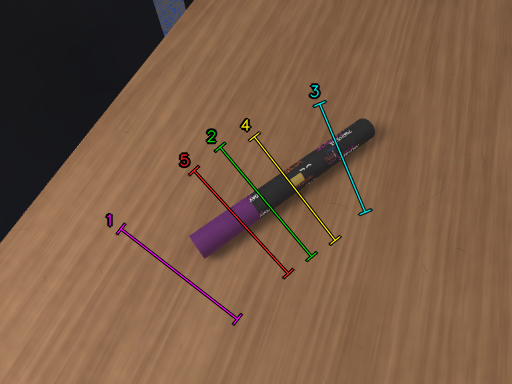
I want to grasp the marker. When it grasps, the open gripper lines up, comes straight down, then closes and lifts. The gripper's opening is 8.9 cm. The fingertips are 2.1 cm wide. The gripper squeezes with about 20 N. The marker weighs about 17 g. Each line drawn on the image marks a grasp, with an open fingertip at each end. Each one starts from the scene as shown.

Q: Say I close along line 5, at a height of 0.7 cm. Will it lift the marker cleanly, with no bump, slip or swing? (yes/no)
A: yes

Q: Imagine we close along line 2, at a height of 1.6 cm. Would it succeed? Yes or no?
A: No

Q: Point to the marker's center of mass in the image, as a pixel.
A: [289, 182]

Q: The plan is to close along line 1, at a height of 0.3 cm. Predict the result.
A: The fingers miss it, and close on air.
